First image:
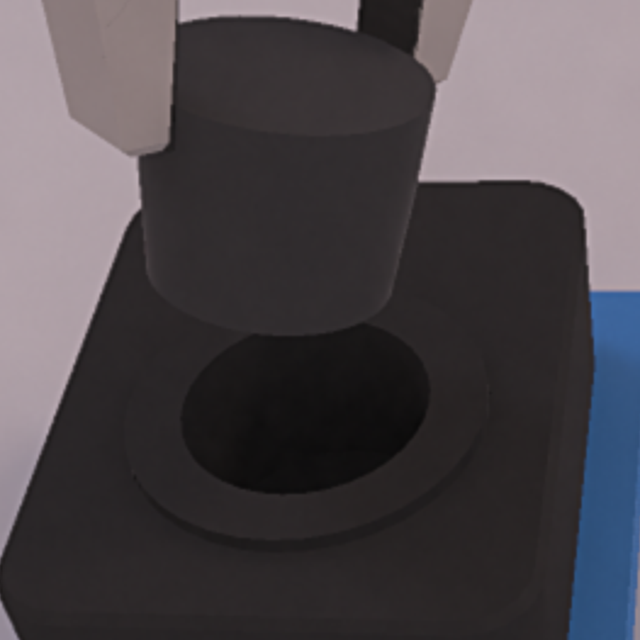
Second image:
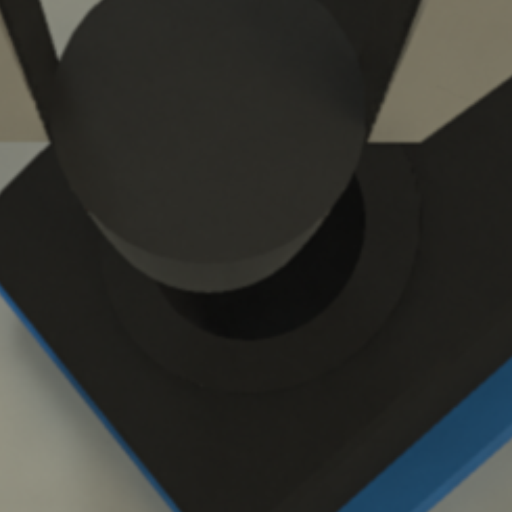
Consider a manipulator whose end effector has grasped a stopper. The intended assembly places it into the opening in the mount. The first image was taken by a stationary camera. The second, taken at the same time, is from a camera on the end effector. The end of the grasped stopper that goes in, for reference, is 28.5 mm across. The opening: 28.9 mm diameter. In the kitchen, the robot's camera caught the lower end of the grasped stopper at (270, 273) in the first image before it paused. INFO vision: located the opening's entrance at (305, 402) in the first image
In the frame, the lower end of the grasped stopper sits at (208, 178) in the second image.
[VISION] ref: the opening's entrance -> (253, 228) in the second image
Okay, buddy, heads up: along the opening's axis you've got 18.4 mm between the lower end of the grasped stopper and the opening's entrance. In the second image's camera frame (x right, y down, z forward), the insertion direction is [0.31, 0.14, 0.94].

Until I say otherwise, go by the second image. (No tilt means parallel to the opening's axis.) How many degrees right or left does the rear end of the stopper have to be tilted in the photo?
18° left.
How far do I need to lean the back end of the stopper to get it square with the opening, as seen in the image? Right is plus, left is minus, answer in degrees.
-18°
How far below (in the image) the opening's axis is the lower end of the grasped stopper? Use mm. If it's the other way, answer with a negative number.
-0.9
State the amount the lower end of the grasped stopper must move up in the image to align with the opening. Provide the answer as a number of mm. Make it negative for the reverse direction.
-0.9
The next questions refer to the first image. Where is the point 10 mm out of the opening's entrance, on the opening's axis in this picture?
(289, 336)
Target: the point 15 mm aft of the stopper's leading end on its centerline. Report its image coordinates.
(280, 142)
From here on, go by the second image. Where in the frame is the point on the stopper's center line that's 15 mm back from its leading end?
(208, 134)
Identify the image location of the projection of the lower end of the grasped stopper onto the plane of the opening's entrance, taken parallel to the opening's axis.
(253, 220)
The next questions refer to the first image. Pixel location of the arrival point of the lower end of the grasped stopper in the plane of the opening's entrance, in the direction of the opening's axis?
(300, 398)
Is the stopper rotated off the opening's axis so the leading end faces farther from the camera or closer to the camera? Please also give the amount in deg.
9° closer
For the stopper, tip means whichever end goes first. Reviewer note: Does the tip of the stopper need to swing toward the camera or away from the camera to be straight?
The tip needs to swing 9° away from the camera.
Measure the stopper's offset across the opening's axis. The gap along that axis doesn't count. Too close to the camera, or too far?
Too far.
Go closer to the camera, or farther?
Closer.
